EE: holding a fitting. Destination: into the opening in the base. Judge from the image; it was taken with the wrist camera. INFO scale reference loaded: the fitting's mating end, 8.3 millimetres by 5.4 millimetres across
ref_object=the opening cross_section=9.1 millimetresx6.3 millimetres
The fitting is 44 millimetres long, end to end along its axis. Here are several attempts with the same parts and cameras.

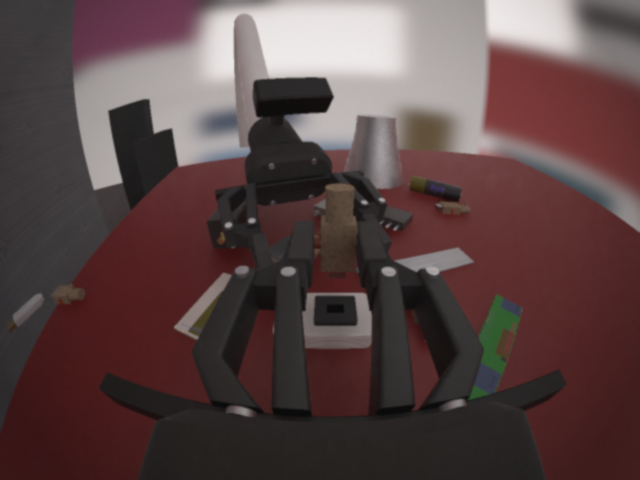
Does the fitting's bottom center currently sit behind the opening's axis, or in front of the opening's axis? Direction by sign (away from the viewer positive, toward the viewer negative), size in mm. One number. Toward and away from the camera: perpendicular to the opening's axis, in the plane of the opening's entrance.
0

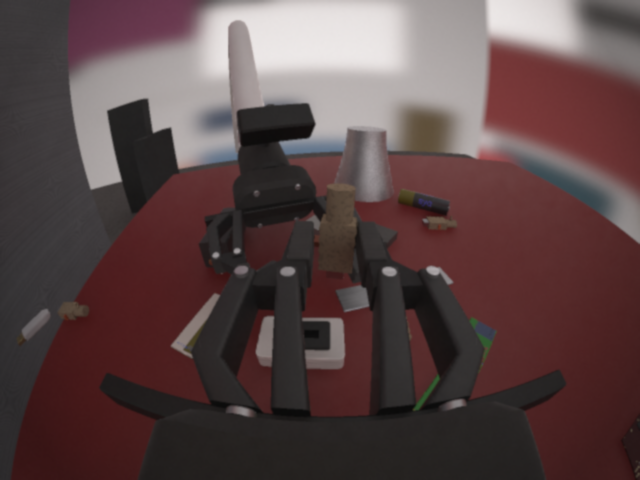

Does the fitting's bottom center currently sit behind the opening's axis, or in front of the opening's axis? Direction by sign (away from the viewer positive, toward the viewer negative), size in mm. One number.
1

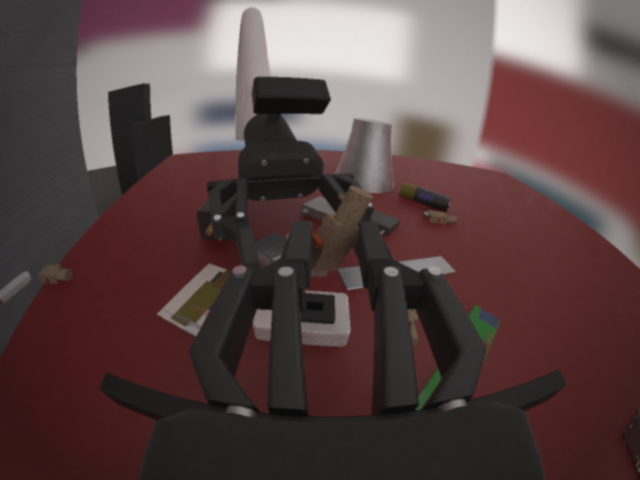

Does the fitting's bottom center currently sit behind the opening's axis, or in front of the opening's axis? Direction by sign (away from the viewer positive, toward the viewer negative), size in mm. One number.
-5

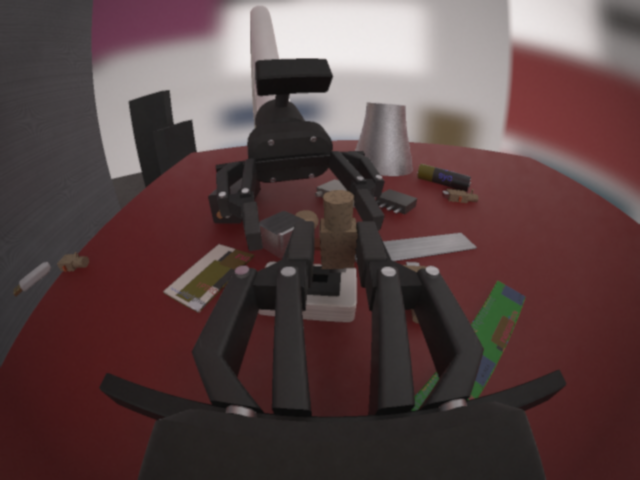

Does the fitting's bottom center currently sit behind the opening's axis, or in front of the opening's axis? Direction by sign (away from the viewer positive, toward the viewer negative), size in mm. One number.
-2

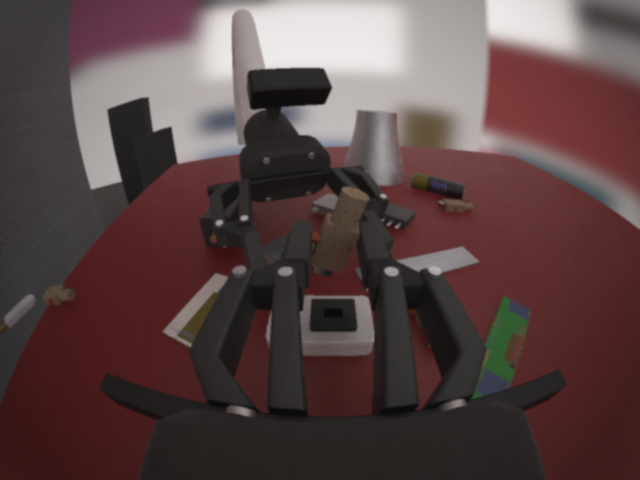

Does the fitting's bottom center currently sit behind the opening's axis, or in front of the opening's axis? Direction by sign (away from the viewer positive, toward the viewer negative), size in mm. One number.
11

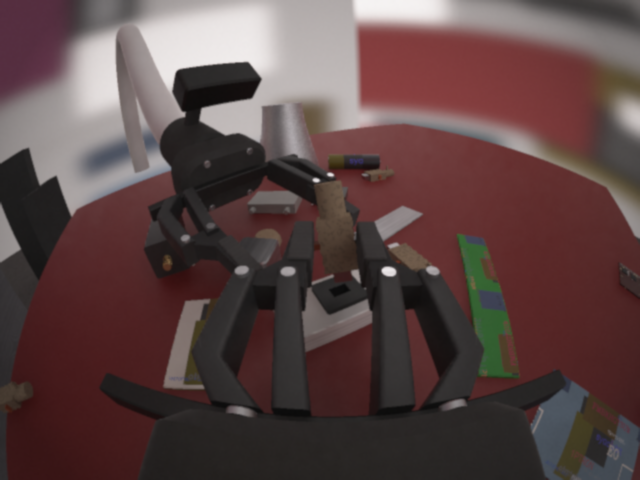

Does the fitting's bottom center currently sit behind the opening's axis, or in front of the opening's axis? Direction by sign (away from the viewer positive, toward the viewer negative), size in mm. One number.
-4
